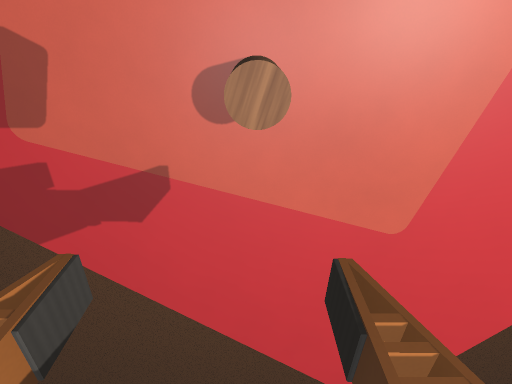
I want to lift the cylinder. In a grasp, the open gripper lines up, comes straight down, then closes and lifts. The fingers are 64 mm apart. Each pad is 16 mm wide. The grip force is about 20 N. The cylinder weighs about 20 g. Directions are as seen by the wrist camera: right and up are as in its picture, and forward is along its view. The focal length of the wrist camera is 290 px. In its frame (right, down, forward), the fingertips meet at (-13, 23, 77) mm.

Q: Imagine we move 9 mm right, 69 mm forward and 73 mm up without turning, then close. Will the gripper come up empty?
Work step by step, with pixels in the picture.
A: Open fingertips: (185, 90) and (312, 94)
Their height above the table: 34 mm
Way in: clear.
The fingers overlap it by 4 mm from their tips.
Width at the pads: 33 mm
Once gripped, the pads press on it head-on.
Weight: about 20 g
Center of mass: (257, 90), 1 mm horizontally from the middle of where it's gripped
The pads can hold that.
Answer: No.

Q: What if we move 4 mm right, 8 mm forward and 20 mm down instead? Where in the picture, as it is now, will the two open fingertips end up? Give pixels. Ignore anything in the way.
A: (116, 336) and (335, 338)

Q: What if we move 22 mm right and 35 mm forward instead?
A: (197, 250) and (361, 252)
